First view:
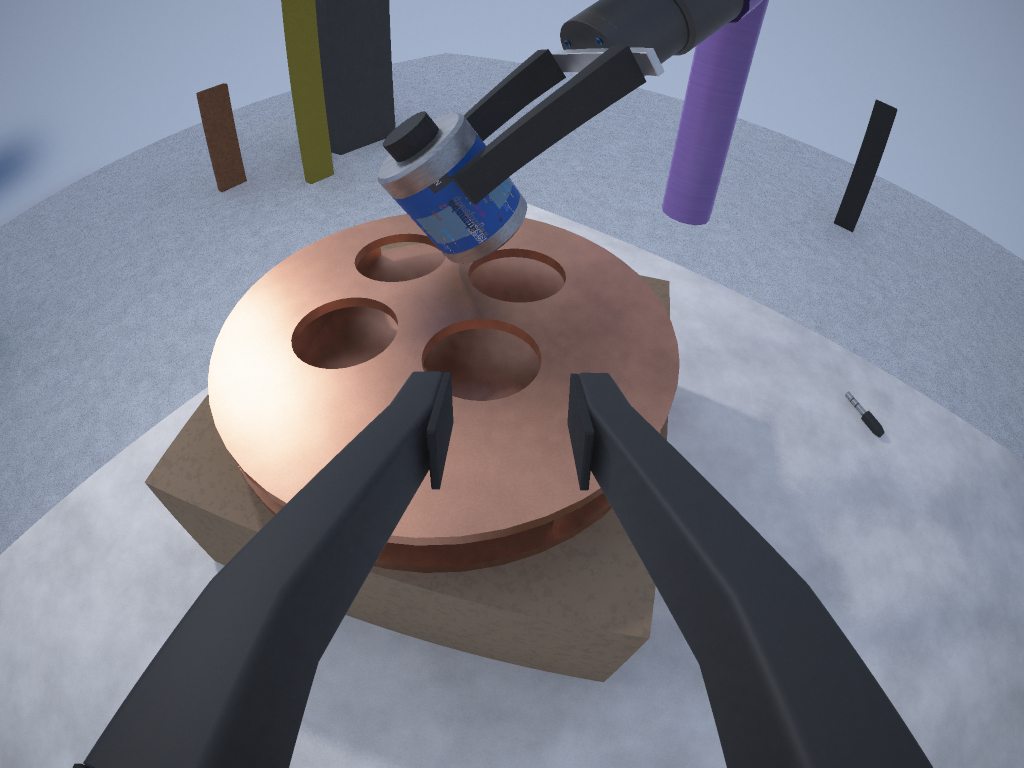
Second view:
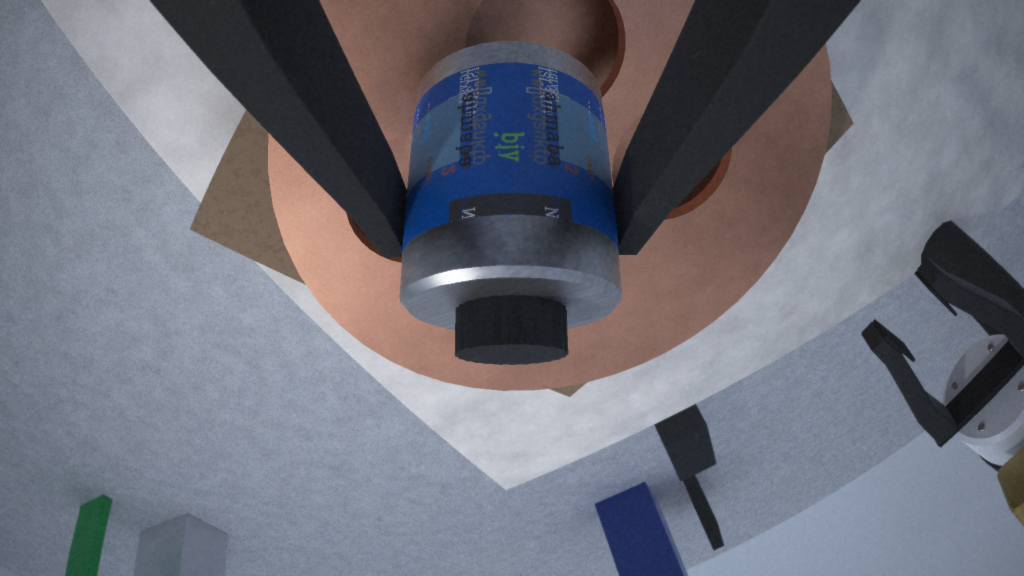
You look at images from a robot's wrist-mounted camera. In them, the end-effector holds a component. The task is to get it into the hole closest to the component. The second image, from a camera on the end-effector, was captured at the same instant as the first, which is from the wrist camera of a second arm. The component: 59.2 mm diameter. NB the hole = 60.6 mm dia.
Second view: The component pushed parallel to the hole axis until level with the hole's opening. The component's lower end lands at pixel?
[495, 80]
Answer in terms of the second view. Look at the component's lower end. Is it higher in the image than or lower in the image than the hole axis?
Lower
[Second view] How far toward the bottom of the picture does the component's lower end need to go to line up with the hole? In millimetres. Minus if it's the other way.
-12
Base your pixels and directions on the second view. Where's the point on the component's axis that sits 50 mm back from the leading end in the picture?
[510, 242]
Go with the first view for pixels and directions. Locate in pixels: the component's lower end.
[487, 229]
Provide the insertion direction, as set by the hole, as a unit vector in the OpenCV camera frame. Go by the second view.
[-0.21, -0.62, 0.75]
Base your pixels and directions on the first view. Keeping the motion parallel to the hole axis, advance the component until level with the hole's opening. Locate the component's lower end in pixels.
[486, 262]
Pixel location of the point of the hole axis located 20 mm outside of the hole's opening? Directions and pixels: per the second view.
[565, 61]
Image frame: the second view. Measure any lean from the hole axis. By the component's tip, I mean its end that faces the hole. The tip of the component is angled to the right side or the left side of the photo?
It is angled to the right side.
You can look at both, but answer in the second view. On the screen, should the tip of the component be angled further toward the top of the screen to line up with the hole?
No
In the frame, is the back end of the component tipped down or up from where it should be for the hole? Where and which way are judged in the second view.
down
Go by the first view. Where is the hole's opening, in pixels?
[517, 273]
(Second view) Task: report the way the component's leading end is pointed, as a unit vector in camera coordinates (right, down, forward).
[-0.01, -0.95, 0.31]
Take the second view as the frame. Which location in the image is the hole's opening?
[548, 47]
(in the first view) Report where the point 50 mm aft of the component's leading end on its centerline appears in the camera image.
[438, 169]
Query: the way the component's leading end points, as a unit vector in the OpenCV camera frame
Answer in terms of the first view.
[0.52, 0.52, 0.67]
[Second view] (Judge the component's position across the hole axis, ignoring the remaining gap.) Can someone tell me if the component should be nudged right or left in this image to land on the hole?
It should be nudged right.
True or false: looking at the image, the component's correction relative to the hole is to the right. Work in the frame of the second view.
True
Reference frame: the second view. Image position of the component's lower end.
[508, 100]
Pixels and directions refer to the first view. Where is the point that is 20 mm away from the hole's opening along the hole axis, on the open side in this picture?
[518, 245]
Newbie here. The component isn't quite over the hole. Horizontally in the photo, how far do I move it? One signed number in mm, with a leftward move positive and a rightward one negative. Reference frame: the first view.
-19 mm
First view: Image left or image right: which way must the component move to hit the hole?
Image right
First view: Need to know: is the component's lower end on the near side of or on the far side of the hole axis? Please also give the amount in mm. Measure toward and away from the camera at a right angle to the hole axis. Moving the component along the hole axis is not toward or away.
Far side, 12 mm
